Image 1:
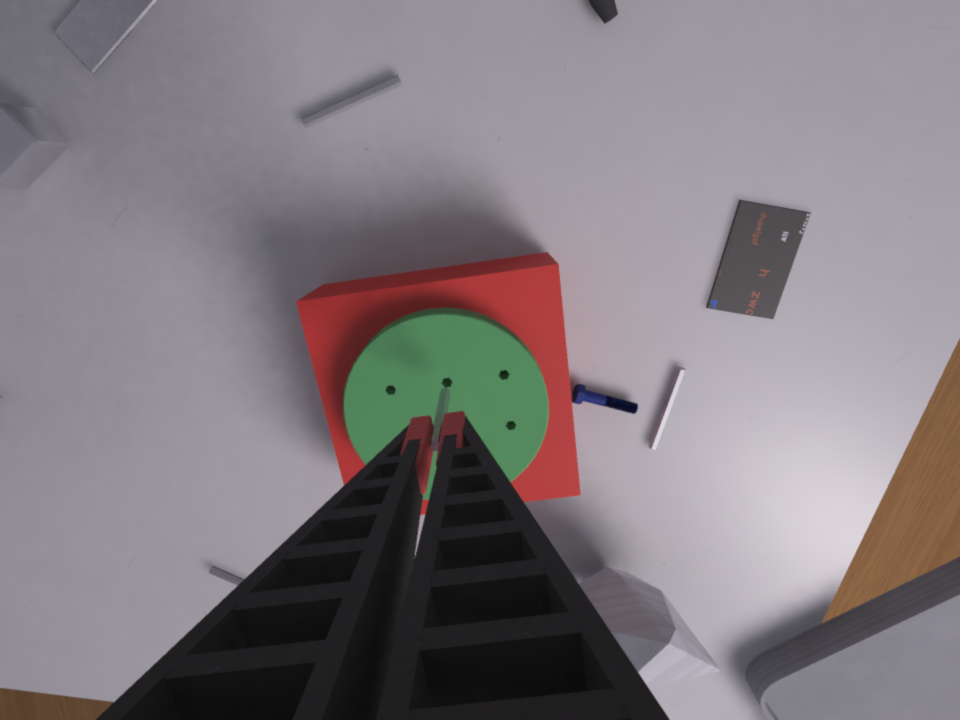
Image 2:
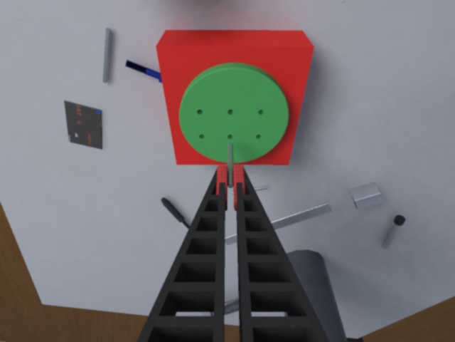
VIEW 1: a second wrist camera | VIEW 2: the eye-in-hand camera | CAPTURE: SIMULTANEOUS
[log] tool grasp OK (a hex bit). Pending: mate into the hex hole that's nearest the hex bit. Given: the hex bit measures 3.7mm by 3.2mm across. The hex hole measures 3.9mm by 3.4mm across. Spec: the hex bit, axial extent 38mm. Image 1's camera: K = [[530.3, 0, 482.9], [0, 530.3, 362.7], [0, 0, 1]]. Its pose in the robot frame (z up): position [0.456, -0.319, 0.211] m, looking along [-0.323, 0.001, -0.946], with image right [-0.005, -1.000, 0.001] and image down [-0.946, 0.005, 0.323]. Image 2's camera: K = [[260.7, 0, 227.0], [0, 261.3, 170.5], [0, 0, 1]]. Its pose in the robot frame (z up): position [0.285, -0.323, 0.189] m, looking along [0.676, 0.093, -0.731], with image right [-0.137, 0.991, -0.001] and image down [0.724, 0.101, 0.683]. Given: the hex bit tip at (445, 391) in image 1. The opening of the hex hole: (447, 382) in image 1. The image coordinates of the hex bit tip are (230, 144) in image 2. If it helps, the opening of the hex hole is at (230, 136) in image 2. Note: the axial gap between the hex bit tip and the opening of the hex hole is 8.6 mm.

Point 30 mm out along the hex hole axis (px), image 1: (440, 419)
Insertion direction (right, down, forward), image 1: [0.00, -0.32, 0.95]
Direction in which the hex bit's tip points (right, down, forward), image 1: [0.00, -0.32, 0.95]
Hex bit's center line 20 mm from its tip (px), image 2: (230, 164)
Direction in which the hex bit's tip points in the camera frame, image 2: [0.00, -0.69, 0.73]
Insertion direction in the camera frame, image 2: [0.00, -0.68, 0.73]
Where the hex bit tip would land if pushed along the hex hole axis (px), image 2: (230, 136)
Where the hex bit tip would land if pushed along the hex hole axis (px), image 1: (447, 382)

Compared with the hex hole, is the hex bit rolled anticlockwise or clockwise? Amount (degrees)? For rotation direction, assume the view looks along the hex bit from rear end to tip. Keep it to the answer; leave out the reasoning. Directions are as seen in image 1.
0°

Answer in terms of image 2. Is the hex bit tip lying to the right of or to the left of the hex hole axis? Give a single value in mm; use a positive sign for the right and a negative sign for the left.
0.0
